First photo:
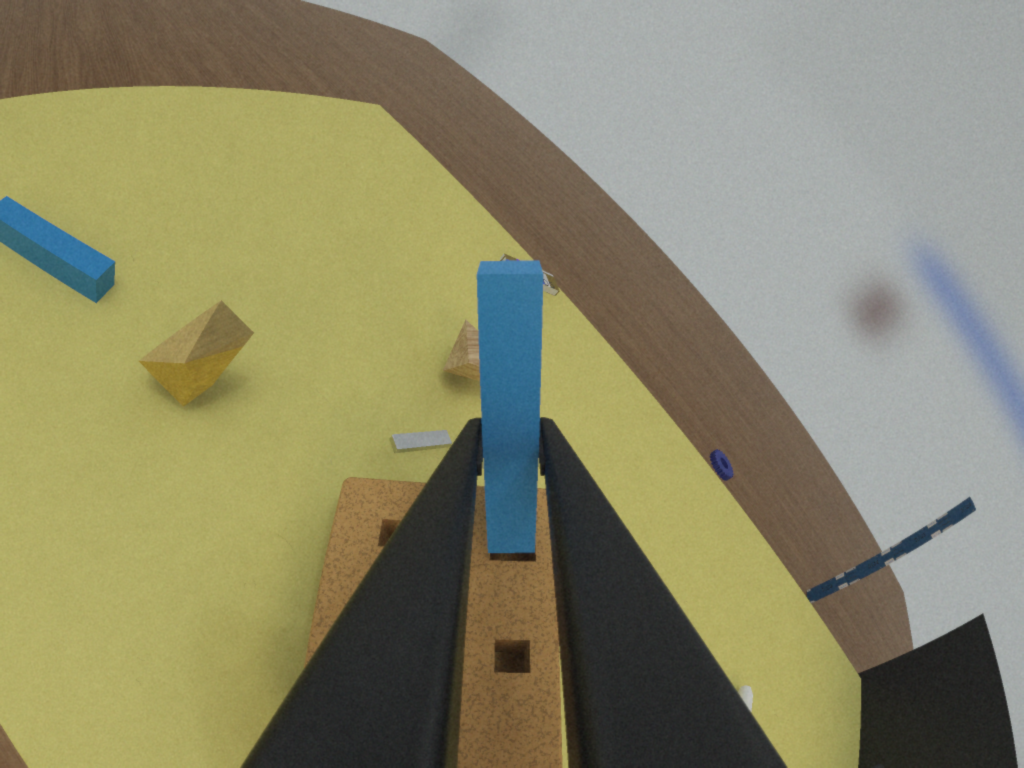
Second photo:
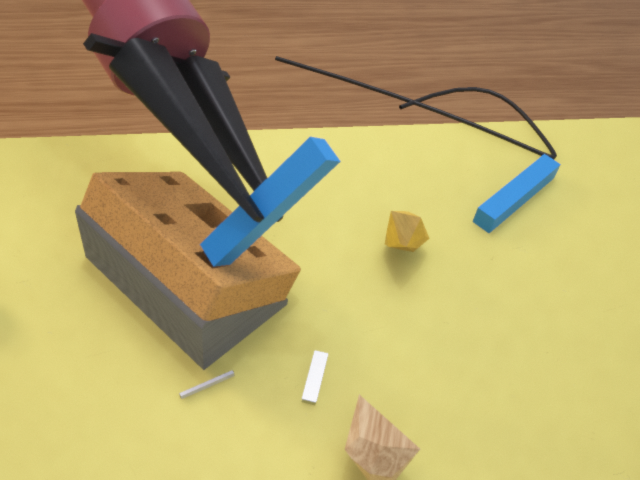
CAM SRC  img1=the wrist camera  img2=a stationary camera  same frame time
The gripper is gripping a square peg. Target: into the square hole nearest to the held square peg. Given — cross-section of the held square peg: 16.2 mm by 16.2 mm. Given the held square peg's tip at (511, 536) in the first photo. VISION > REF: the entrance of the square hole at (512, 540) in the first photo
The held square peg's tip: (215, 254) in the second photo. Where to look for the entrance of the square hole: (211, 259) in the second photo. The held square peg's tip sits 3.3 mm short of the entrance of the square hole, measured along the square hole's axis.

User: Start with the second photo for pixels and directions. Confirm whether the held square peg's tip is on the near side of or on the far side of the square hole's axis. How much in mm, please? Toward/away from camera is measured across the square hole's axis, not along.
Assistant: 0.6 mm to the far side
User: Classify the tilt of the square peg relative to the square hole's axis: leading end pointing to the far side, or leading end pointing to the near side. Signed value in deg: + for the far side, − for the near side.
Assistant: 7
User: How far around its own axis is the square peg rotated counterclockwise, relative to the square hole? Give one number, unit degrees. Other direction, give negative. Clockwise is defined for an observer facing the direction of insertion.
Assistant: 0
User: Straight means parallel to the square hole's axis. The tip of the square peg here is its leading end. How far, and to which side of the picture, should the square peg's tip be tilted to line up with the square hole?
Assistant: 18° to the right
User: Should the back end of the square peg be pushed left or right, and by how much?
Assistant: Left, 18°
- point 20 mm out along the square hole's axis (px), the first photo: (517, 514)
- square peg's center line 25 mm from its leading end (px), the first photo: (511, 482)
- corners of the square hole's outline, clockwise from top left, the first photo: (490, 520), (534, 521), (535, 561), (489, 560)
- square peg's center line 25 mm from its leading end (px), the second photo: (242, 228)
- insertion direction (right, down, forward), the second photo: [-0.44, 0.82, 0.36]
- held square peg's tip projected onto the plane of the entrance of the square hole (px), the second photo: (213, 259)
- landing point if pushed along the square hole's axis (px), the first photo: (510, 540)
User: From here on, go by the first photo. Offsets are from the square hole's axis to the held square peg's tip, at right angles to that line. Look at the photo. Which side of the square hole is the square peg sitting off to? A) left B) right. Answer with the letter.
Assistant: A
